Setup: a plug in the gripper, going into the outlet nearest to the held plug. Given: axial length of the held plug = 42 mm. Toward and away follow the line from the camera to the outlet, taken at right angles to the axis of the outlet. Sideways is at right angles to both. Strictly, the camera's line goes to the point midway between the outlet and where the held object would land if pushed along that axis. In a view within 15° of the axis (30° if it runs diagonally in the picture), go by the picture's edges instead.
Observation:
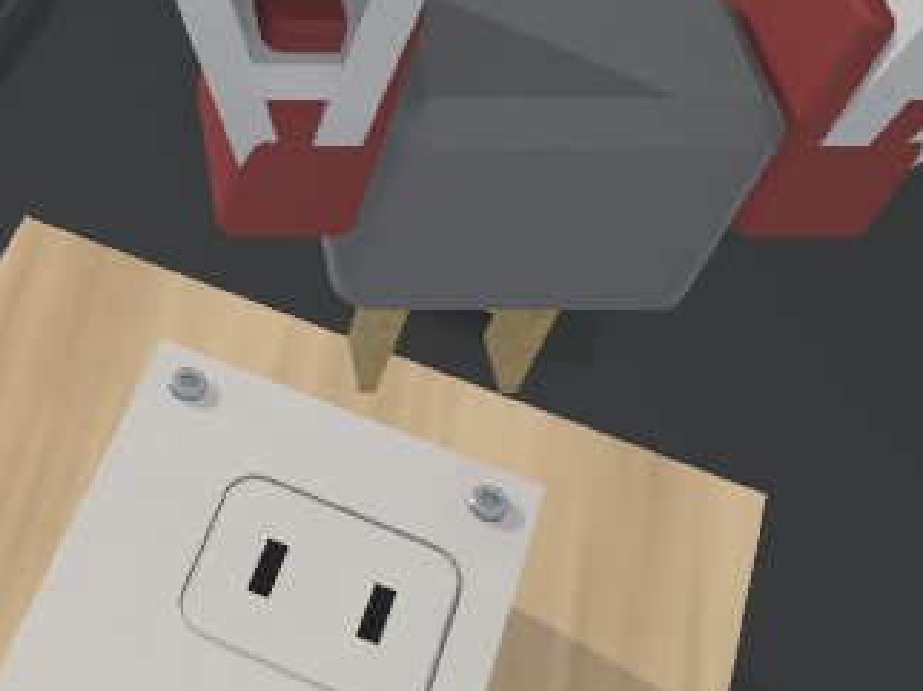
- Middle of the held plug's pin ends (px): x=429, y=365
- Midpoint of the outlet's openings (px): x=322, y=590
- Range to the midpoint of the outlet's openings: 19.4 cm
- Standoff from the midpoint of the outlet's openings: 44.5 mm
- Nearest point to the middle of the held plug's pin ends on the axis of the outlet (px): x=418, y=369
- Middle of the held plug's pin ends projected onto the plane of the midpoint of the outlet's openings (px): x=330, y=587
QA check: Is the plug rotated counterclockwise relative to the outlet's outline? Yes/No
Yes
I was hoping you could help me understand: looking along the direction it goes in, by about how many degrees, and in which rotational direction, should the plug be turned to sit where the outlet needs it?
27° clockwise
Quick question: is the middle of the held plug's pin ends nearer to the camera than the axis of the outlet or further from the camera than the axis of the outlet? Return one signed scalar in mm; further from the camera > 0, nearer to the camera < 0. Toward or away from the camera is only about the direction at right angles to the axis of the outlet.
0.8
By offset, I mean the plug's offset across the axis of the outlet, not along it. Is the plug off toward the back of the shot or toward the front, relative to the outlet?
Toward the back
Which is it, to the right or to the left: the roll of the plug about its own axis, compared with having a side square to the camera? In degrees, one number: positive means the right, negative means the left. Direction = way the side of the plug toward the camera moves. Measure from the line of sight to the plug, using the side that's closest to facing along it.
30
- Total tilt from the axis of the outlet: 0°
